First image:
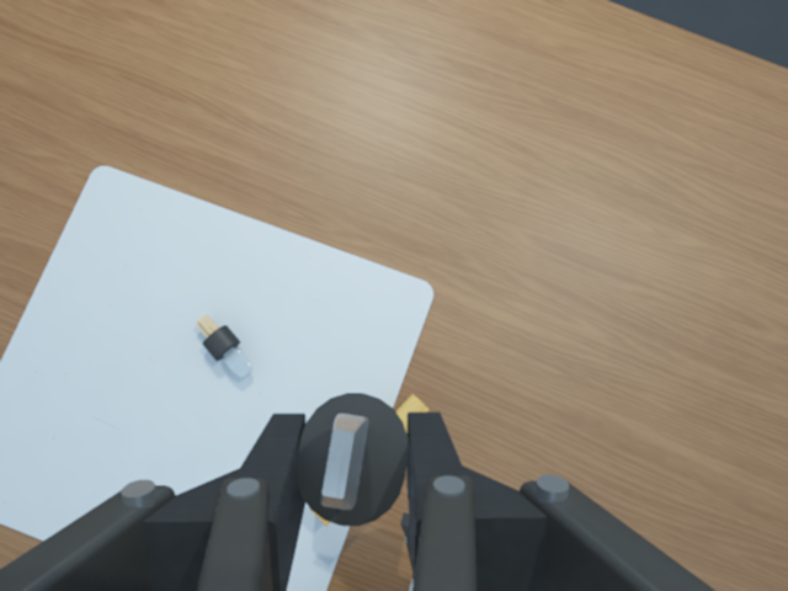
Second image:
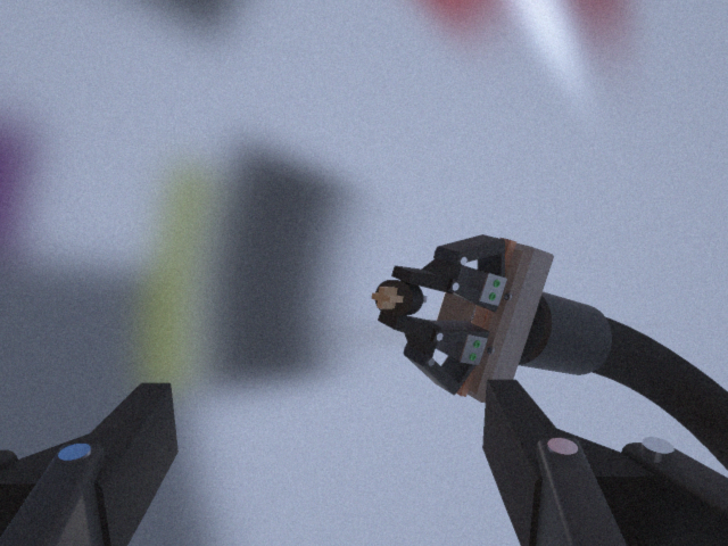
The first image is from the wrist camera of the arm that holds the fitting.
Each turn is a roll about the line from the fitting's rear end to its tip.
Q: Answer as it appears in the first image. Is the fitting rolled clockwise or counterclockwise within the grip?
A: clockwise
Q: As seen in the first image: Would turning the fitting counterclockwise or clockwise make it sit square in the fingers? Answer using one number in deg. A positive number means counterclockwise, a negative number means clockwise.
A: 9
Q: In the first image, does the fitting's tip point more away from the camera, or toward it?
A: away
